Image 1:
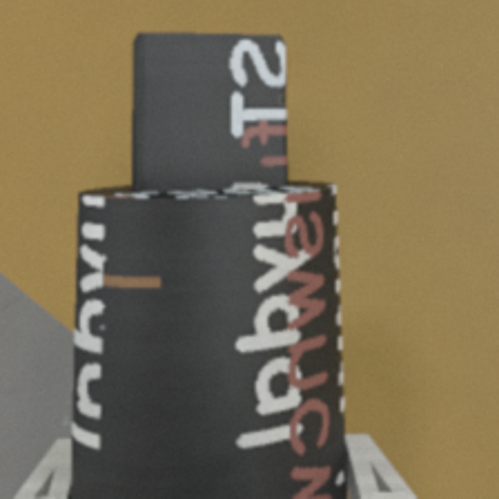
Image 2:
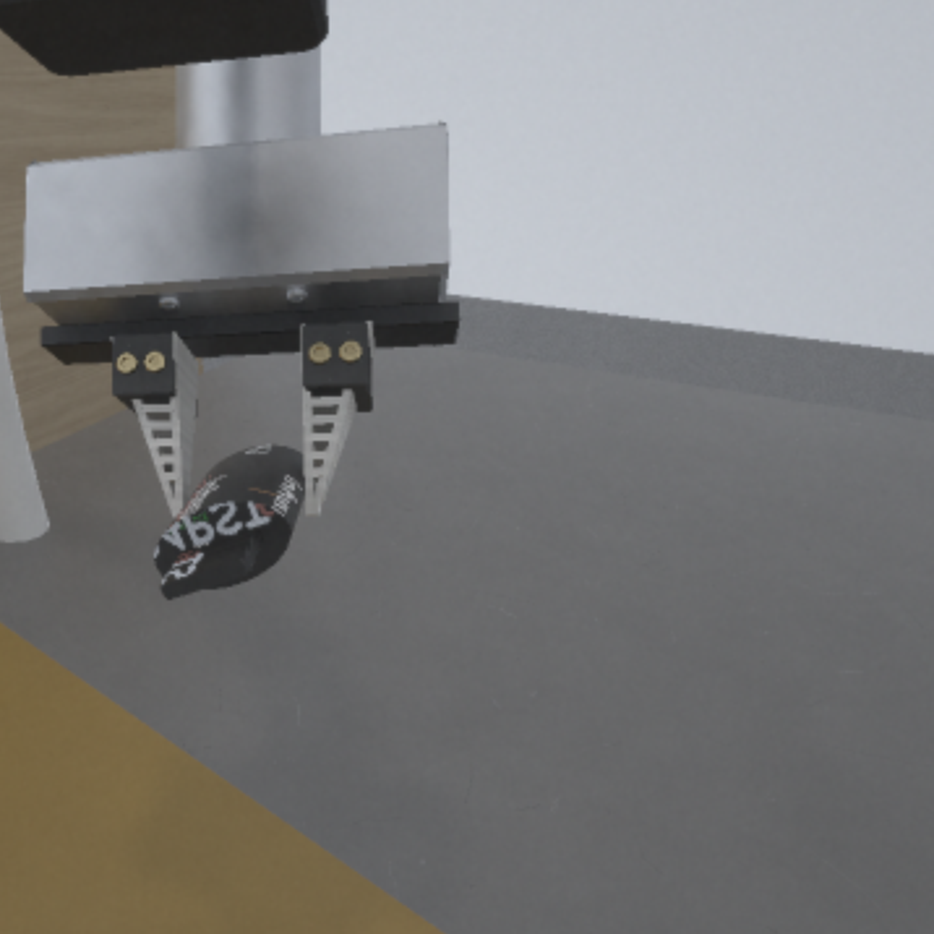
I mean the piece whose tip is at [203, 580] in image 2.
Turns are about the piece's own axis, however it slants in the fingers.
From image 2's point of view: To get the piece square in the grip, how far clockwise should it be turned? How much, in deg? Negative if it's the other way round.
17.7

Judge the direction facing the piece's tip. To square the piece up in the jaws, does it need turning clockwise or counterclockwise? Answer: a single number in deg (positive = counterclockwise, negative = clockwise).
-17.7

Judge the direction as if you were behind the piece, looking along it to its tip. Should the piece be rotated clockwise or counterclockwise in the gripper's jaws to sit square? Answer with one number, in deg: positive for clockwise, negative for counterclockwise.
-17.7

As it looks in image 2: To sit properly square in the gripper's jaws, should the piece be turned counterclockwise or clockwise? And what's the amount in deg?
Clockwise, 17.7°
